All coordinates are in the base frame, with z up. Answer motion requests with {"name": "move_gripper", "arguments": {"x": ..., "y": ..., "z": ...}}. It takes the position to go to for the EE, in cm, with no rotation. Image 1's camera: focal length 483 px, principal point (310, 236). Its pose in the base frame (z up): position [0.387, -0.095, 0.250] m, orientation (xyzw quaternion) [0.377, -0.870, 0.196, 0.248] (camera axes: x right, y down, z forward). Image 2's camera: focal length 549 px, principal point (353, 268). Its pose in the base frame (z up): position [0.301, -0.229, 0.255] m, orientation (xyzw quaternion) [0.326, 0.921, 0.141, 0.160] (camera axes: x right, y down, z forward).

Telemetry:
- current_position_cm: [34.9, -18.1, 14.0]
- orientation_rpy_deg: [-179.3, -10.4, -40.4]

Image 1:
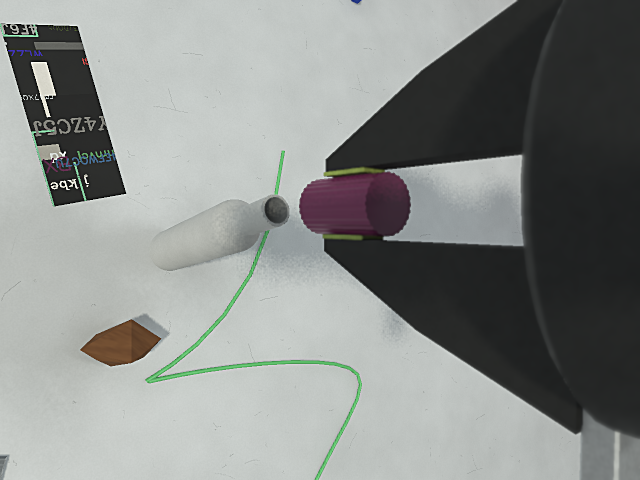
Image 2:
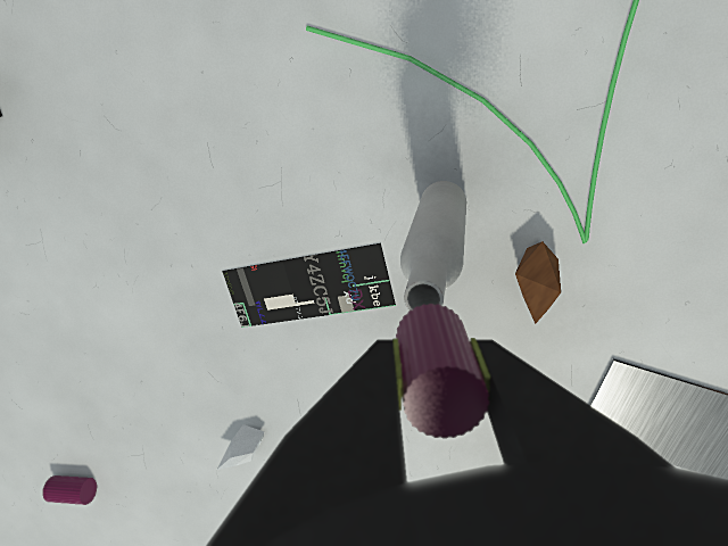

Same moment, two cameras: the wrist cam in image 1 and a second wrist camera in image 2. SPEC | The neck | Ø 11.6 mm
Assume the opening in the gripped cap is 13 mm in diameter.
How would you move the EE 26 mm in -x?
{"name": "move_gripper", "arguments": {"x": 32.3, "y": -18.1, "z": 14.0}}
